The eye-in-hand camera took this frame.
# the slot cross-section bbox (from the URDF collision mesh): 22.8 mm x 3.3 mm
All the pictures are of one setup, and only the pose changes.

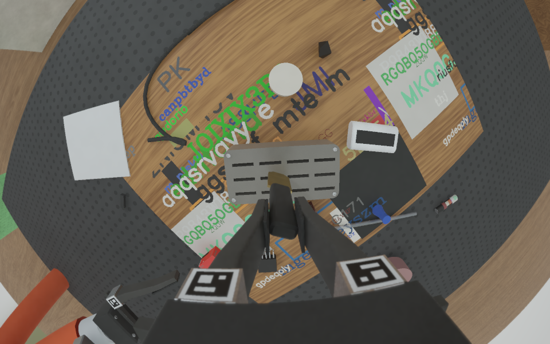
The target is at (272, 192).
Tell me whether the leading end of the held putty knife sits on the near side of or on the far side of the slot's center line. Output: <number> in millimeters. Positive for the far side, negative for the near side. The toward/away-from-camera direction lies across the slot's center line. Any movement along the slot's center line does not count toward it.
-21
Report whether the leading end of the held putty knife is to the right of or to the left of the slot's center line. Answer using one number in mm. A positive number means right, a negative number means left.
7
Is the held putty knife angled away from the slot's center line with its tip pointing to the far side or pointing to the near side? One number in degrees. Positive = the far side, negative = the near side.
0.0
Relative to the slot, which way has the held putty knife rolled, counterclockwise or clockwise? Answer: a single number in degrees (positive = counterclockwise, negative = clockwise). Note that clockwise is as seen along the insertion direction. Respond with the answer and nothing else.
-20.3
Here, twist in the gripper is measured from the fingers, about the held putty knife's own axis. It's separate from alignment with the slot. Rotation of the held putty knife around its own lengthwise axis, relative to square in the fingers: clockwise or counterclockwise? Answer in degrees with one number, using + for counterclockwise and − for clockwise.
-20.3
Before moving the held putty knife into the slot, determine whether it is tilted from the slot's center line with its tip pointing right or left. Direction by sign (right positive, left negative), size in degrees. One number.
0.0
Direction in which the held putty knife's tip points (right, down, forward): [-0.01, -0.28, 0.96]

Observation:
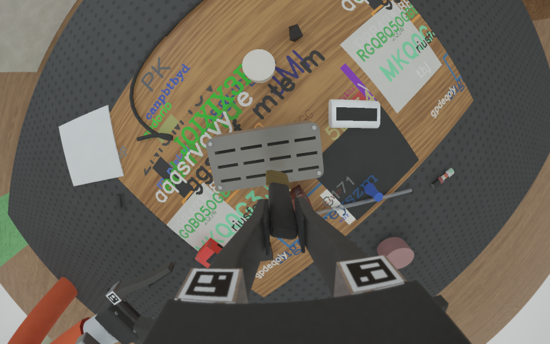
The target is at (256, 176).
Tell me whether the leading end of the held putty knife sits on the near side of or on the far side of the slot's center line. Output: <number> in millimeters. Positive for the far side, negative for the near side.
-10
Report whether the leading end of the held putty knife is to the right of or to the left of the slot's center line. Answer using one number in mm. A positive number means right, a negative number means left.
21
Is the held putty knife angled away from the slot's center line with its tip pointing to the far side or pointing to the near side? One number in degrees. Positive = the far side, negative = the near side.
-1.4
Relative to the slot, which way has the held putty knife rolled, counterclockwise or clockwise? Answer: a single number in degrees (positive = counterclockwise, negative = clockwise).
-20.9
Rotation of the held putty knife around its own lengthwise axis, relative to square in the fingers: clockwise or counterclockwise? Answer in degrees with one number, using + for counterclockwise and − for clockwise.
-15.7
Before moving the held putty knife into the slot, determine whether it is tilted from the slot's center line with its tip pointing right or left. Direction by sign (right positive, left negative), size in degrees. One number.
-1.4
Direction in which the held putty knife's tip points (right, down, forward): [-0.04, -0.31, 0.95]
